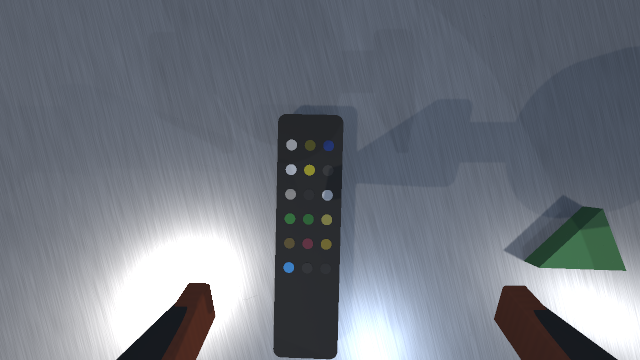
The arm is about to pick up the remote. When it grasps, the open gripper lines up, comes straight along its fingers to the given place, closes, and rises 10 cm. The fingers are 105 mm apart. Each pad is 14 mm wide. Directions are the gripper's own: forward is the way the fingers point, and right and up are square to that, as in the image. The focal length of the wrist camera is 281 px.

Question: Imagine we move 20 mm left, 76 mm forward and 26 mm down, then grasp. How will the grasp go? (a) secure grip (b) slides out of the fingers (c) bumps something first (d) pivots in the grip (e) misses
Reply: a
